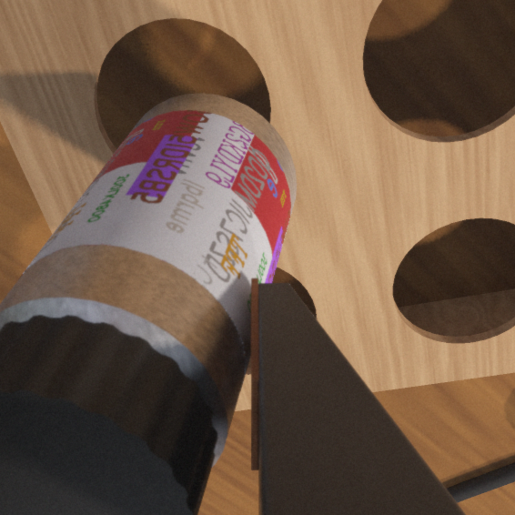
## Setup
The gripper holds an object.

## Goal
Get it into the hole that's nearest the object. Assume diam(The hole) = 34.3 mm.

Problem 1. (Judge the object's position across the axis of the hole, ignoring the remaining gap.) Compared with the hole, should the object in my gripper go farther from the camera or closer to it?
It should go closer to the camera.
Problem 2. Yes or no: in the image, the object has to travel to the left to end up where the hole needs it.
Yes
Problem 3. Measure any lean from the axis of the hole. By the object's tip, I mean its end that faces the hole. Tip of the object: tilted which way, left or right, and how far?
8.1° to the right
